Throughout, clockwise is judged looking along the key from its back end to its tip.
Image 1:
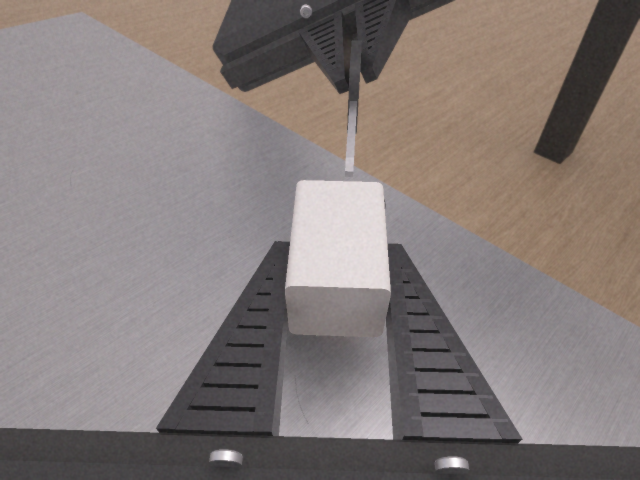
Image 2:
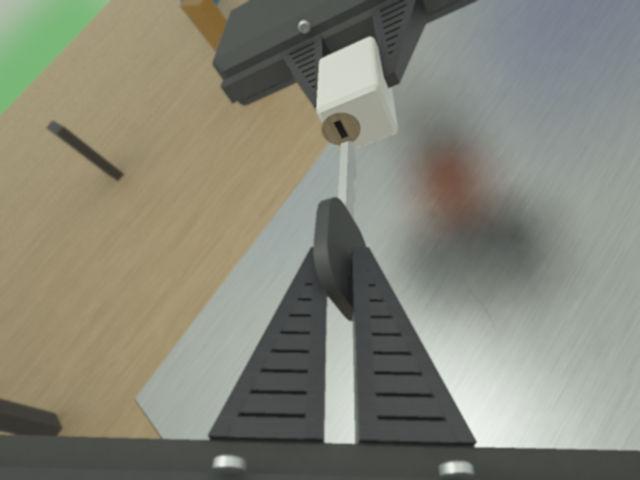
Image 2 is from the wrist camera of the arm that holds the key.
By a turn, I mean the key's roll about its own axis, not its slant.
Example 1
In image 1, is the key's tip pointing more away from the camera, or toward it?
toward
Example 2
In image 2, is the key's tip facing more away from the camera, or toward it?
away
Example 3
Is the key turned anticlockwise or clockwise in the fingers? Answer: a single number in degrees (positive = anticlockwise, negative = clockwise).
25
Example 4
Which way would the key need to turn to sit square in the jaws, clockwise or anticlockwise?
clockwise
